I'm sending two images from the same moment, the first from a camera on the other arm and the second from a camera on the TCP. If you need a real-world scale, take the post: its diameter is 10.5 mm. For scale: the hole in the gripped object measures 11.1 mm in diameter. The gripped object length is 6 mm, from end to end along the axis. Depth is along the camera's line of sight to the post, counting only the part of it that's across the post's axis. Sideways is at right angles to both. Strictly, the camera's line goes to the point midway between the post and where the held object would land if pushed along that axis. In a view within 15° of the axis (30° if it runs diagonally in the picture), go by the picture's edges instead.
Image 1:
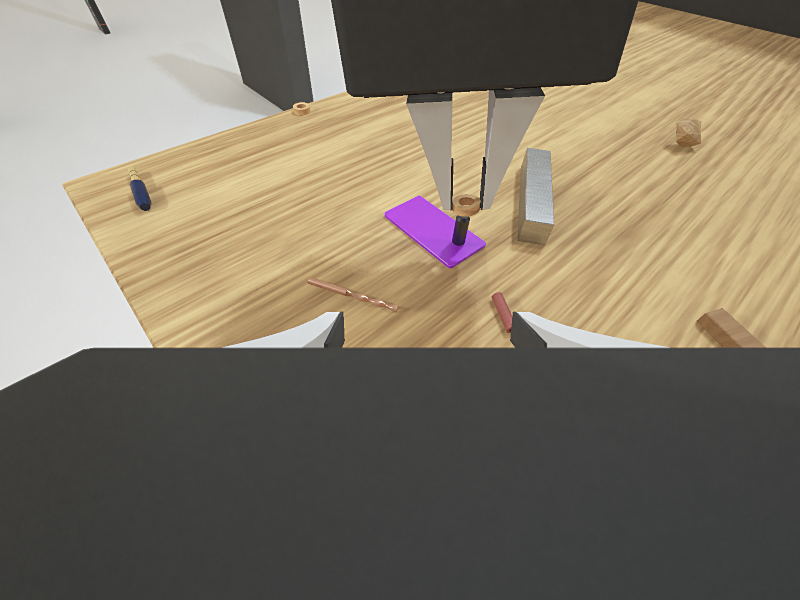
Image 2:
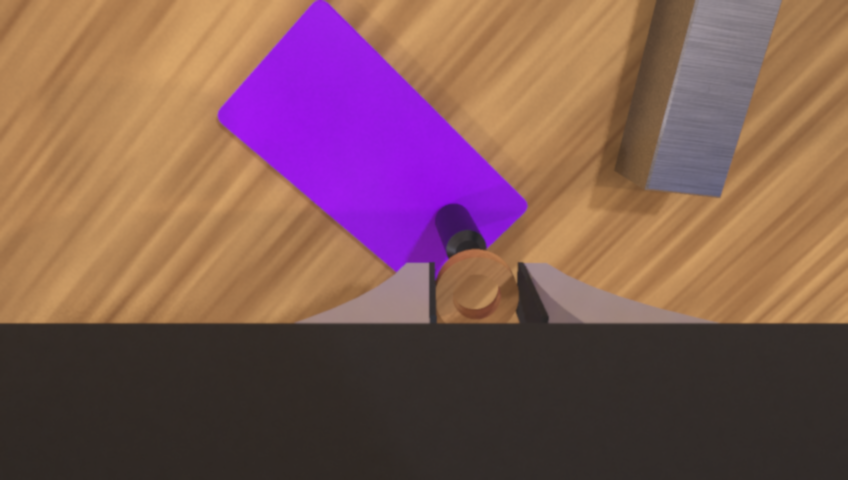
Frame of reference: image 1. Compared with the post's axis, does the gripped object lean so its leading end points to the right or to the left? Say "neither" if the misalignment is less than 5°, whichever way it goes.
right

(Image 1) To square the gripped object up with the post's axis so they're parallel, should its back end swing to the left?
no

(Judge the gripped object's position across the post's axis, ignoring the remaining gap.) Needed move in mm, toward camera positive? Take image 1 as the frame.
-5 mm

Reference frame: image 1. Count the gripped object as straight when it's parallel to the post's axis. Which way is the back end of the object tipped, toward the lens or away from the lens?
Away from the lens

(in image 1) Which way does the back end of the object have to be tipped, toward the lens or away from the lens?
Toward the lens
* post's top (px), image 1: [463, 216]
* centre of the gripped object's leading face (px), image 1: [465, 209]
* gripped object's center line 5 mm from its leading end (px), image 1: [466, 203]
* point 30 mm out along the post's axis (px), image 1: [470, 180]
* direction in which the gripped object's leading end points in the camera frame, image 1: [0.08, 0.69, 0.72]
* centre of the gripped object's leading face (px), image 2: [474, 287]
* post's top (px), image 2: [467, 252]
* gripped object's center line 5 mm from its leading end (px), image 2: [476, 295]
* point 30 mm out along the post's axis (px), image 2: [493, 306]
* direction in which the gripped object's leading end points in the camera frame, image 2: [0.00, -0.28, 0.96]
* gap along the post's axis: 10 mm
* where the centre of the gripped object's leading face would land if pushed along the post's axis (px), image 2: [467, 270]
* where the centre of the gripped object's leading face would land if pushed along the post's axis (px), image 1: [463, 220]
